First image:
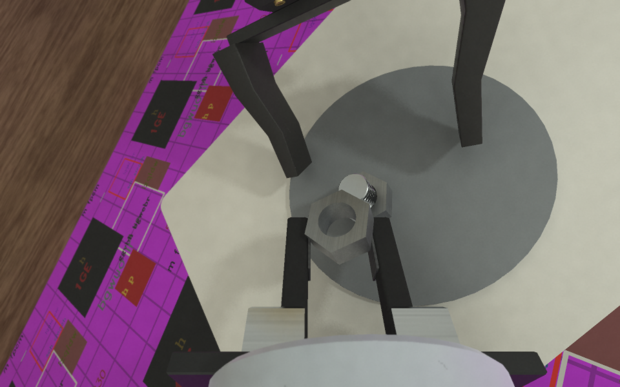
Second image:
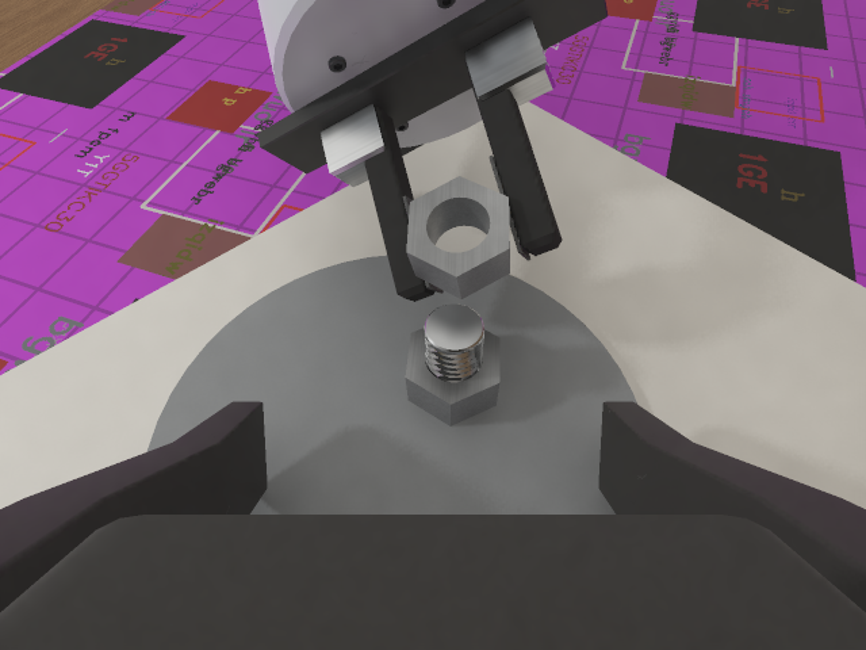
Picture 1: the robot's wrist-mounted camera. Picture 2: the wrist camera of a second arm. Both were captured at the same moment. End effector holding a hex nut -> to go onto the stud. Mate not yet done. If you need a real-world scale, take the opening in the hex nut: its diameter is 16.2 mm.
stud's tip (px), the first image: [352, 188]
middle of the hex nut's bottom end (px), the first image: [344, 233]
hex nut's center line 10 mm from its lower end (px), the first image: [338, 223]
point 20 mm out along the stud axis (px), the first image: [336, 172]
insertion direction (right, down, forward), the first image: [0.45, 0.31, 0.83]
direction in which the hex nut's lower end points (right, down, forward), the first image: [0.32, 0.54, 0.78]
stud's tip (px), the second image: [454, 326]
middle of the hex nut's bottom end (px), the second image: [462, 251]
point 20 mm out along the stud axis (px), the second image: [455, 274]
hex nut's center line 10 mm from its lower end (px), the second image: [459, 231]
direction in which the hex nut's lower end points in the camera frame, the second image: [0.15, 0.37, 0.92]
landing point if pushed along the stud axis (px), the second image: [462, 260]
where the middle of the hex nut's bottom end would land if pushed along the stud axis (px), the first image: [346, 235]

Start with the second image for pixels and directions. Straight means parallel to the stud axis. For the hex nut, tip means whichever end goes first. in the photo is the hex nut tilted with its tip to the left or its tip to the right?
right

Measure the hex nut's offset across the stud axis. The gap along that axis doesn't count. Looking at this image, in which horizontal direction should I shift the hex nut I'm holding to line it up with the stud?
To the left.

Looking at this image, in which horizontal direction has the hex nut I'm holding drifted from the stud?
To the right.

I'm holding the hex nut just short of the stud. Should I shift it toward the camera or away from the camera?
I should shift it toward the camera.

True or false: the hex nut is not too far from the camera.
False

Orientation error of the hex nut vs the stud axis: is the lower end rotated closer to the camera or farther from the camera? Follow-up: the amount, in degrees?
farther, 15°

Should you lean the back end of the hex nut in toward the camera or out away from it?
away

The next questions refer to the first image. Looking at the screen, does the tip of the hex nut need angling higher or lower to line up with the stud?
Higher
